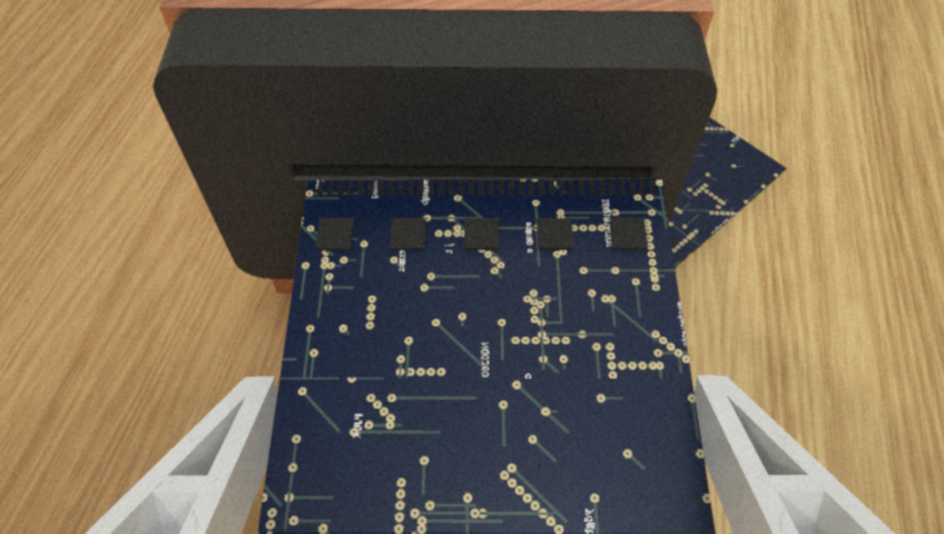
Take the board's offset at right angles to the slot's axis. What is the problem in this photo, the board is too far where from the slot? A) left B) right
B
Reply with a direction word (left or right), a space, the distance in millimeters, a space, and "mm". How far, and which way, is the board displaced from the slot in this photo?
right 2.4 mm
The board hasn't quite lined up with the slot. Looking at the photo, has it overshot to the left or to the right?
It has overshot to the right.
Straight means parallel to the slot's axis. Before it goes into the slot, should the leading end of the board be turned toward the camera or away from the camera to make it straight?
away
